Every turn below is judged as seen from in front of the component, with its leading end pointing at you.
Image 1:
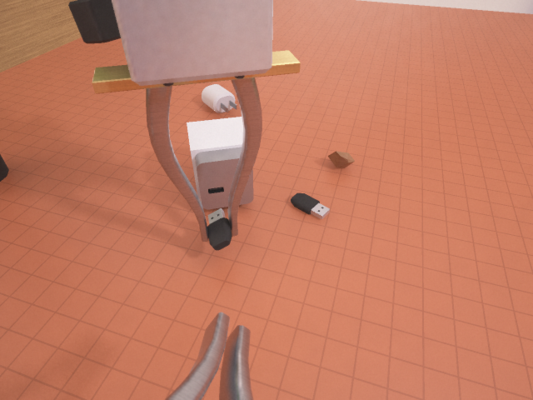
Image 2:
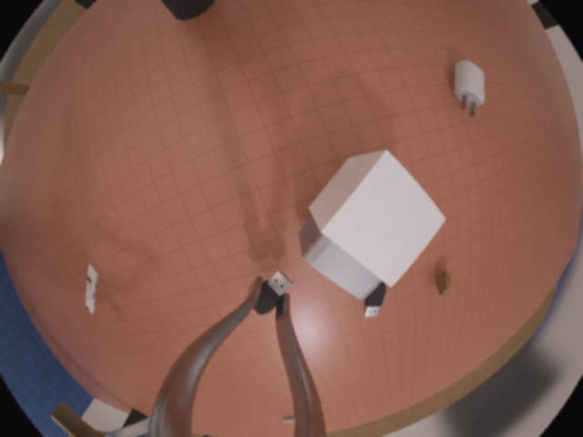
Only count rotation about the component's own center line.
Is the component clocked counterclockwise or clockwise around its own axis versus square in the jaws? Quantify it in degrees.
Clockwise, 26 deg
